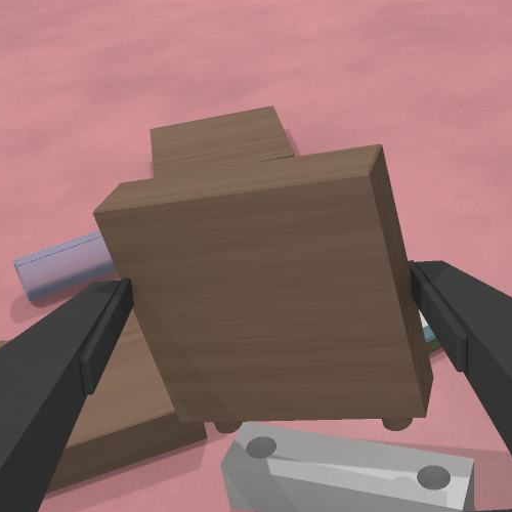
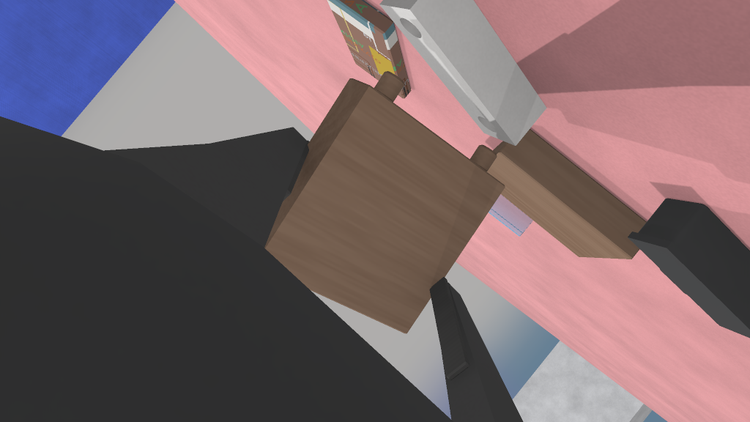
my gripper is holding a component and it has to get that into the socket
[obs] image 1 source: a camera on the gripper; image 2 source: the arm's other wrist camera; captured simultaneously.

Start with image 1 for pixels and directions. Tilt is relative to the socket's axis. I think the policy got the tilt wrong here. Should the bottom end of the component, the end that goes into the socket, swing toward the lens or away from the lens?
away

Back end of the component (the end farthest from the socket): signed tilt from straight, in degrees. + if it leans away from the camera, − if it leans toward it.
4°

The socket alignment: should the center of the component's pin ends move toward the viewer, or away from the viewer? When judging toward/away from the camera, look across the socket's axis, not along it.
toward

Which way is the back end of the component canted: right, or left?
It's canted left.

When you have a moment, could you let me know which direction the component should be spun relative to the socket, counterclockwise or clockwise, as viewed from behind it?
Clockwise

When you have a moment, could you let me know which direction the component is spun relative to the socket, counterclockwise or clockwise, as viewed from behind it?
Counterclockwise

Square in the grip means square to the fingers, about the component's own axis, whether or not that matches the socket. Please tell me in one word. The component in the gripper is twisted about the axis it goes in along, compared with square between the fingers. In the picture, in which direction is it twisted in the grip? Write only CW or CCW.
CW

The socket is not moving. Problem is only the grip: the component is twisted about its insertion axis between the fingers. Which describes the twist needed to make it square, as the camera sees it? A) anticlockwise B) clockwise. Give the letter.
A
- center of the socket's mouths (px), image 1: (344, 461)
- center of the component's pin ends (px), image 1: (310, 424)
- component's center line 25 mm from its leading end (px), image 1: (279, 326)
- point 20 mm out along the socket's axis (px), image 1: (335, 388)
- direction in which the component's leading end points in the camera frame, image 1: [0.27, 0.84, 0.47]
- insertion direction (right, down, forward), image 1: [0.14, 0.82, 0.55]
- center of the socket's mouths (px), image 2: (451, 79)
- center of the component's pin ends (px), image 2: (445, 115)
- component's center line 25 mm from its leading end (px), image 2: (393, 194)
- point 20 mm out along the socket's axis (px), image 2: (402, 140)
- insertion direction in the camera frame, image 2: [0.64, -0.77, 0.03]
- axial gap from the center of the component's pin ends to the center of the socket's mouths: 6.5 mm
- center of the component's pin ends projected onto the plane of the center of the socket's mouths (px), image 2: (460, 96)
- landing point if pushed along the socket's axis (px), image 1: (314, 447)

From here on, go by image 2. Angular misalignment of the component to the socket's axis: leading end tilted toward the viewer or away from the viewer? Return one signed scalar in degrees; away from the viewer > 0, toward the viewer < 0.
-6

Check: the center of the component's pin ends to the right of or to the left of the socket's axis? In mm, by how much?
4.5 mm right

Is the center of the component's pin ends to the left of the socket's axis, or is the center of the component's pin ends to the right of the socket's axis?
right
